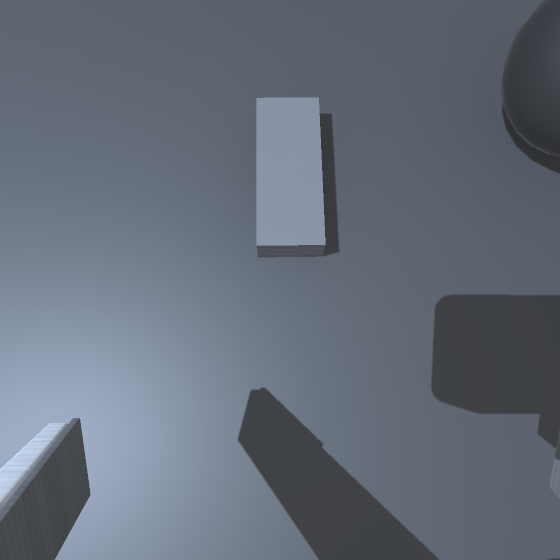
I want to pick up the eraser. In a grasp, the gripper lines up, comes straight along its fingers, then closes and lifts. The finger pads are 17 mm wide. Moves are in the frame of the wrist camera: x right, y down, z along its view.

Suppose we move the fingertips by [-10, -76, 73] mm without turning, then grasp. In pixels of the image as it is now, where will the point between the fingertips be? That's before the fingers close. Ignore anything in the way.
[275, 164]

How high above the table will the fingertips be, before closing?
12 mm

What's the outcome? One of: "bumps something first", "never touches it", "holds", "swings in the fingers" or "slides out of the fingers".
holds
